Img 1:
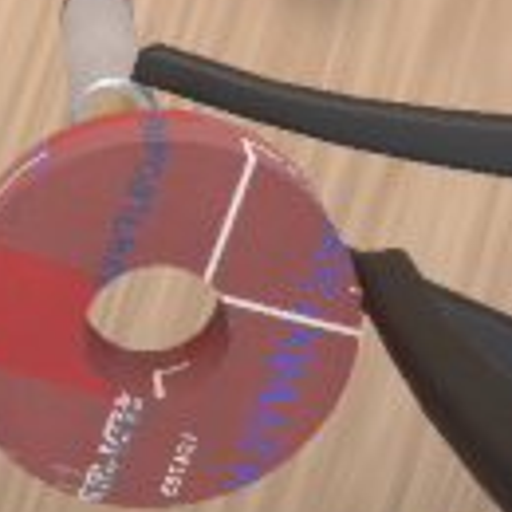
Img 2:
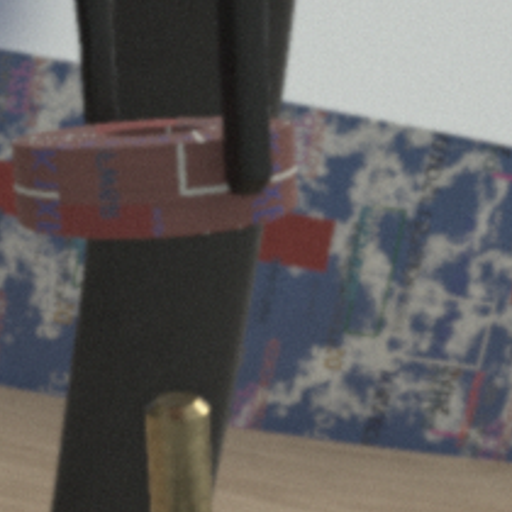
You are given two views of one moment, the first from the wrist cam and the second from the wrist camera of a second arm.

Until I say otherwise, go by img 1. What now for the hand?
Move the held spacer 1.9 mm toward the camera. Then push it straight on.
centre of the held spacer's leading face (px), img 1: (149, 289)
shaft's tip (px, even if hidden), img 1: (125, 185)
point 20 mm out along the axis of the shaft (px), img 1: (135, 245)
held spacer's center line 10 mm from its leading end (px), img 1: (156, 329)
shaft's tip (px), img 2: (176, 399)
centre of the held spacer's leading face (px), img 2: (157, 211)
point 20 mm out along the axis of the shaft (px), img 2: (169, 265)
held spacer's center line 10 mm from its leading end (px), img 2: (152, 138)
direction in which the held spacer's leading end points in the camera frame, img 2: [0.07, 0.99, 0.10]
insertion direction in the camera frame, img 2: [0.06, 0.99, 0.11]
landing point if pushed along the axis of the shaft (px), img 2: (168, 403)
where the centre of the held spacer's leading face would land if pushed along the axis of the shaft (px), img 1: (133, 198)
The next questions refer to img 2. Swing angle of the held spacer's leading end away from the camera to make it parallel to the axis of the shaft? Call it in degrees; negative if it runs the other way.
0
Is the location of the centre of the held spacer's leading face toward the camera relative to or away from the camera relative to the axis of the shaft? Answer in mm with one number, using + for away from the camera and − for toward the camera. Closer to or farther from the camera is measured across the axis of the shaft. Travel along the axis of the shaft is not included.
-1.5
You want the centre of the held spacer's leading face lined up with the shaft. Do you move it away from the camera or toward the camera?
away
